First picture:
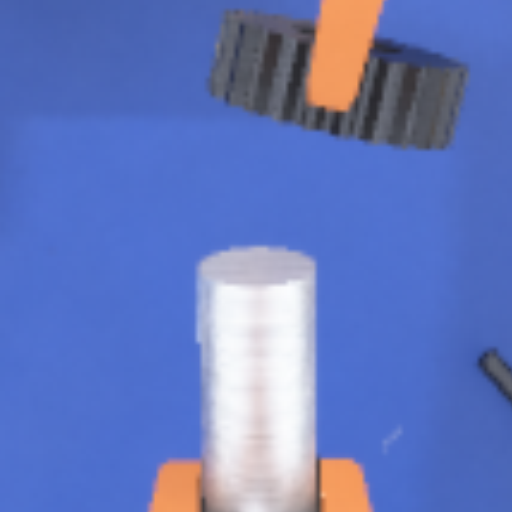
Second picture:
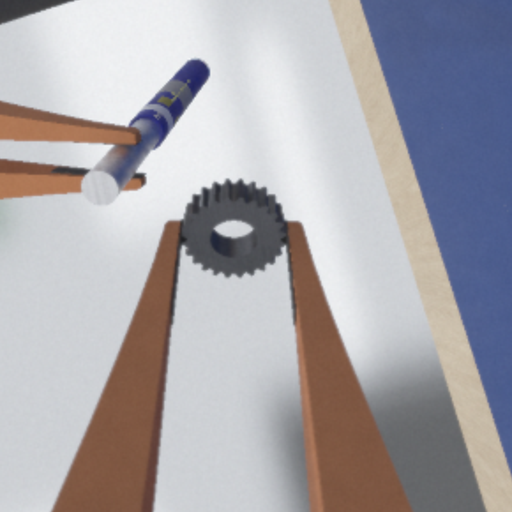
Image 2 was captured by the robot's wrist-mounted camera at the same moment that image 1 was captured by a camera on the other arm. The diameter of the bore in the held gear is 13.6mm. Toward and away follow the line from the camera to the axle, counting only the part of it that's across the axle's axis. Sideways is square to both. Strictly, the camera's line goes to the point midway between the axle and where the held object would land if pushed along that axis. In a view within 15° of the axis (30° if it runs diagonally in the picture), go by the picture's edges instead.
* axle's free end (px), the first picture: (256, 266)
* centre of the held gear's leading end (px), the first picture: (329, 116)
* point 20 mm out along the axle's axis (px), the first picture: (253, 64)
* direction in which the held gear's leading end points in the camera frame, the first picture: [-0.21, 0.94, 0.28]
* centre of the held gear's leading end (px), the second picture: (233, 219)
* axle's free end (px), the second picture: (99, 188)
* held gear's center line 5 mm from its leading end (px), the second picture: (233, 230)
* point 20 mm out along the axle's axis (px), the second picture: (76, 216)
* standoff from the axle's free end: 4.1 mm
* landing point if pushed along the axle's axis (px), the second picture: (235, 213)
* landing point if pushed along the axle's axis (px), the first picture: (329, 150)

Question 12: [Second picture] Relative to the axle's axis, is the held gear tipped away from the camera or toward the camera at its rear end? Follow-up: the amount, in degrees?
away, 8°

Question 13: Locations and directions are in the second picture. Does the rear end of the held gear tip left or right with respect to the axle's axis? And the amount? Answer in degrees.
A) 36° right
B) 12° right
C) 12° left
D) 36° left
B

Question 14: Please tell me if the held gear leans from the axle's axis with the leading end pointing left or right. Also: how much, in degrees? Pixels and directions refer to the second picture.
left, 12°

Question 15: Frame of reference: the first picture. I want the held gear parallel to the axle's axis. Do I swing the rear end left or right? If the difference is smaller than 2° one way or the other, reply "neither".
left

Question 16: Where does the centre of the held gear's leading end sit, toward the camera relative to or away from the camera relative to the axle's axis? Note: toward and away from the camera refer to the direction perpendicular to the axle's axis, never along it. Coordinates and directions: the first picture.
away

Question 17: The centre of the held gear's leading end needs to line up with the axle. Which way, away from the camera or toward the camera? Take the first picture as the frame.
toward
